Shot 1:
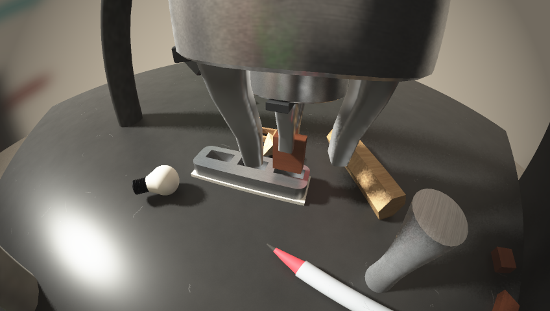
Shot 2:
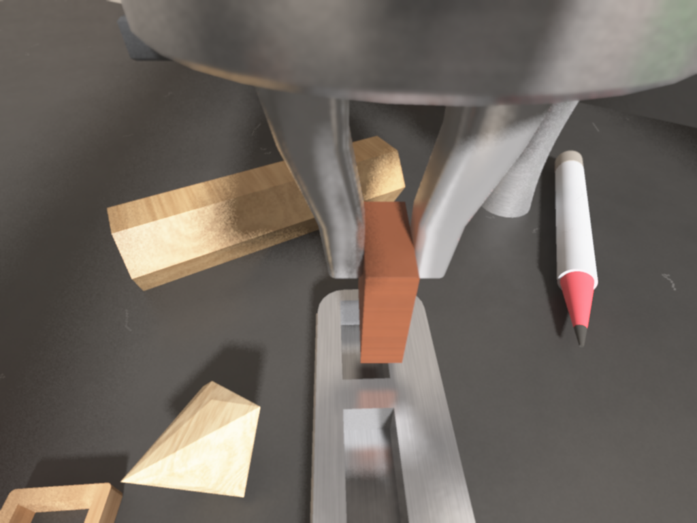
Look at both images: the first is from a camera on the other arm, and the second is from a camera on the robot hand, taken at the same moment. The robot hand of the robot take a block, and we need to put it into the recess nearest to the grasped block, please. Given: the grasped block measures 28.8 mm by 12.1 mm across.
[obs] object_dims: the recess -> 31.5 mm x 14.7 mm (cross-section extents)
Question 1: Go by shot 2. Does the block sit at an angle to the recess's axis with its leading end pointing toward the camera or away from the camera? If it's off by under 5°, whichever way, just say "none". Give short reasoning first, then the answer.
If it were straight, the block would be seen about 37° from end-on
It's seen about 36° from end-on
Its rear end leans 37 - 36 = 1° toward the camera, so its leading end points away from the camera
Answer: none
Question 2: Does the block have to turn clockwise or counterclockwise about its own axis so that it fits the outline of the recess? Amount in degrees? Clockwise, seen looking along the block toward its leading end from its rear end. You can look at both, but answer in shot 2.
Counterclockwise, 2°
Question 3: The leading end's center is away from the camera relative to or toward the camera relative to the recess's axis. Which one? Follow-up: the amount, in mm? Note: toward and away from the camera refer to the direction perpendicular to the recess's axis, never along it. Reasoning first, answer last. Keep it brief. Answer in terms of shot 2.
Shot 2: leading end at [378, 322], recess at [362, 335]
Shot 1: leading end at [288, 167], recess at [289, 171]
Let g be the gap along the axis, d the offset away from shot 2's camera, and s the offset to the right in shot 2
s ≈ 4.7 mm
In shot 2 it looks 4.5 mm out along the axis: 0.57 g + 0.82 d - 0.03 s = 4.5
In shot 1 it looks 3.7 mm out along the axis: 0.75 g - 0.19 d - 0.63 s = 3.7
Solving: g = 8.8 mm, d = -0.4 mm
Answer: Toward, 0.4 mm
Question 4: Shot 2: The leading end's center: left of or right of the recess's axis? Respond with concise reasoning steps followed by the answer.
Leading end at [378, 322], recess at [362, 335]
Gap along the axis ≈ 8.6 mm
Pushed straight in, it lands at [376, 338]
Its miss has a component of 13.9 px right
Scale that way ≈ 2.99 px/mm
Offset = 13.9 / 2.99 = 4.6 mm
Answer: Right
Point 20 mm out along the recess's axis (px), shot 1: [291, 155]
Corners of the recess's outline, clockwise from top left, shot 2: [340, 300], [380, 299], [390, 378], [342, 379]
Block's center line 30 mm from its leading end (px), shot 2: [385, 254]
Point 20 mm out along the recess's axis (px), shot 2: [365, 297]
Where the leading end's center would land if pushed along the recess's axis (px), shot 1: [287, 173]
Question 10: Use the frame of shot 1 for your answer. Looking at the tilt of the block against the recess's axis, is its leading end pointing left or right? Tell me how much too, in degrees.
Right, 1°
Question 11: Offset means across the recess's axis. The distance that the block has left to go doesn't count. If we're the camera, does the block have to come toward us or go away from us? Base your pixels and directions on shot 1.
away from us
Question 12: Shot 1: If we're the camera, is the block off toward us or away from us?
toward us
